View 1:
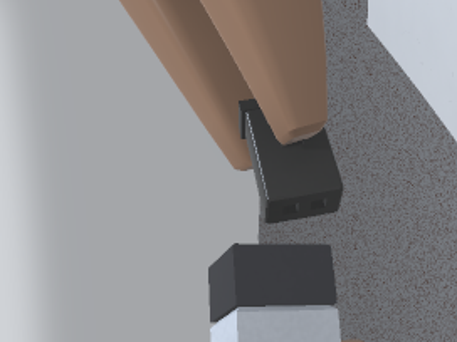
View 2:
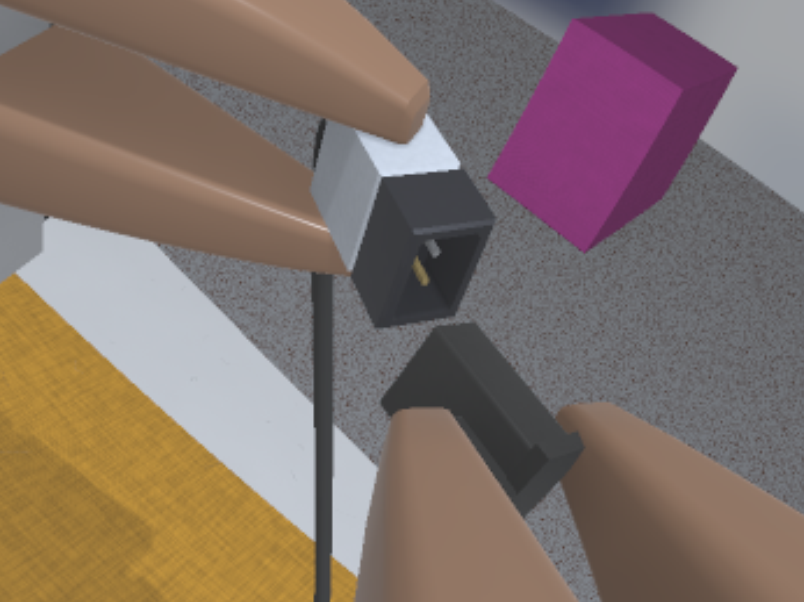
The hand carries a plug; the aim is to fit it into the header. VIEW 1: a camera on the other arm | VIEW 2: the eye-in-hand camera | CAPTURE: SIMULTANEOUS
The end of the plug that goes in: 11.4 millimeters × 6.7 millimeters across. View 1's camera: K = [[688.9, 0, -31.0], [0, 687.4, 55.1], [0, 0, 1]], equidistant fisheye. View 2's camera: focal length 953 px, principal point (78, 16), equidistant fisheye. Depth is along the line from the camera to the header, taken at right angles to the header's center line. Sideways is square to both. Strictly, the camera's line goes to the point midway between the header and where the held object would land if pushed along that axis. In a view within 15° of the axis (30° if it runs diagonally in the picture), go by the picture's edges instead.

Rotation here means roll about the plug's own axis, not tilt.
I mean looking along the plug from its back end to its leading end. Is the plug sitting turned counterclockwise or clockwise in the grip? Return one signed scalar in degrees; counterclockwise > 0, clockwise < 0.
-19
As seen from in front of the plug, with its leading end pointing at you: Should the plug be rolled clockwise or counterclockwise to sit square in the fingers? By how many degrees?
Clockwise, 19 deg
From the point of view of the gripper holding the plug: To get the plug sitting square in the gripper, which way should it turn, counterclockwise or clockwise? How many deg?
Counterclockwise, 19 deg
